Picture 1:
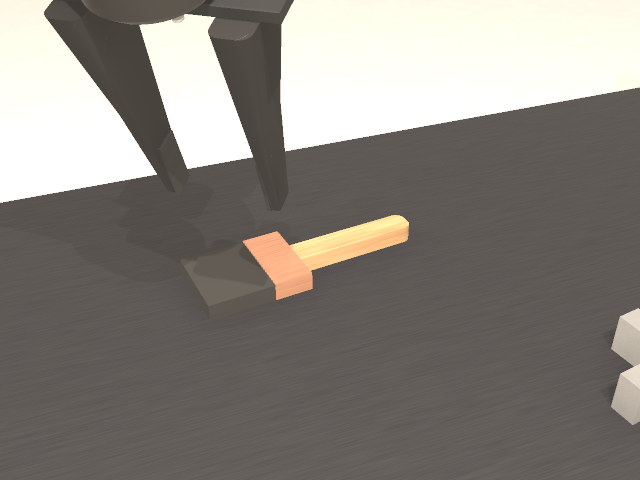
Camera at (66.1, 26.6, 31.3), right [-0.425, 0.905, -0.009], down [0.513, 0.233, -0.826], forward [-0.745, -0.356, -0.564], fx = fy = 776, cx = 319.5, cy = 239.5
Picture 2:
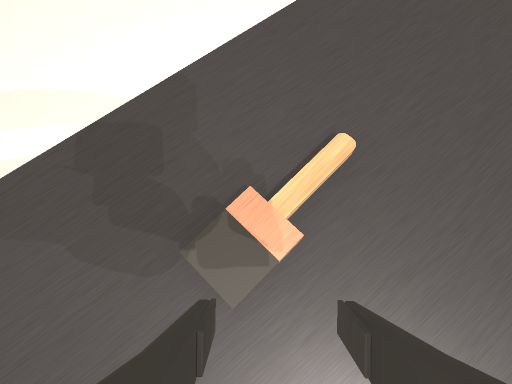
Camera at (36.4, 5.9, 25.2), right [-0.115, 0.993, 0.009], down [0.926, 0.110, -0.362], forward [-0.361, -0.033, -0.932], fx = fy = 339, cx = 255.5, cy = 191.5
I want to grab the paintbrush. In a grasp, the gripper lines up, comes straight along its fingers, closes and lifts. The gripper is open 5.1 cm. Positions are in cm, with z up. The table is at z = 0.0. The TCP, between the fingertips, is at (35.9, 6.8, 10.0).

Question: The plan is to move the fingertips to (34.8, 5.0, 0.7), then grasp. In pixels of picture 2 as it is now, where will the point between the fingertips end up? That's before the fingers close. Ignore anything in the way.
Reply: (242, 298)

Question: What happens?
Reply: It slips out as the fingers close.

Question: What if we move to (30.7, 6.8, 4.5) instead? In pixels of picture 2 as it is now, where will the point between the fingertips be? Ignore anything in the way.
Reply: (278, 228)

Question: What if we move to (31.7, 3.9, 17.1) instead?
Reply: (201, 133)
